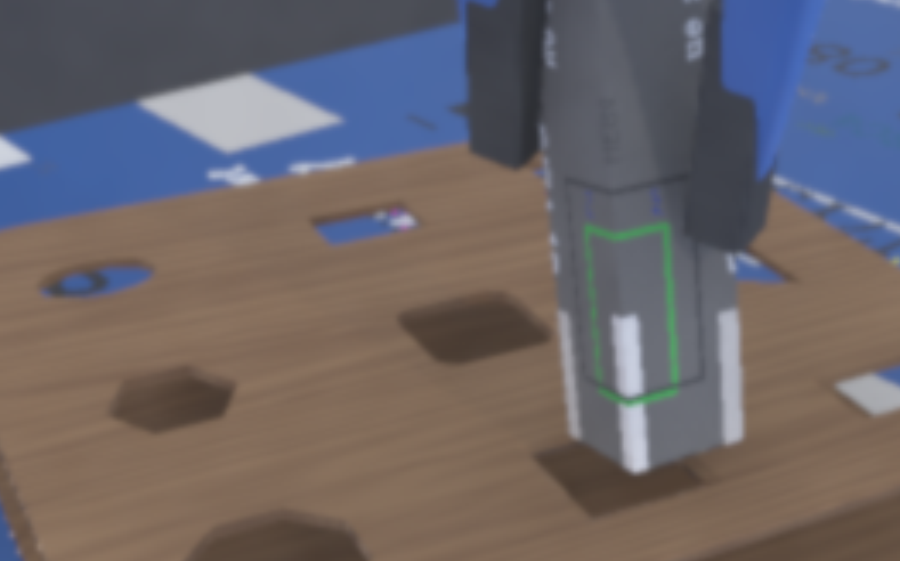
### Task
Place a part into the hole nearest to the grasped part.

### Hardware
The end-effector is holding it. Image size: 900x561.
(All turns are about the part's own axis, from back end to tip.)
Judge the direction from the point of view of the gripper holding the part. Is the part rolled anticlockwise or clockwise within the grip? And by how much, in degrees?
32.4° clockwise
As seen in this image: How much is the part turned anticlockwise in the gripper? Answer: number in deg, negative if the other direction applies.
-32.4
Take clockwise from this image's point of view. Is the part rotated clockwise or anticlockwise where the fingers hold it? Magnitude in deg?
32.4° clockwise
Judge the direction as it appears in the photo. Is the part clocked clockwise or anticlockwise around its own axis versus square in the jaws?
clockwise
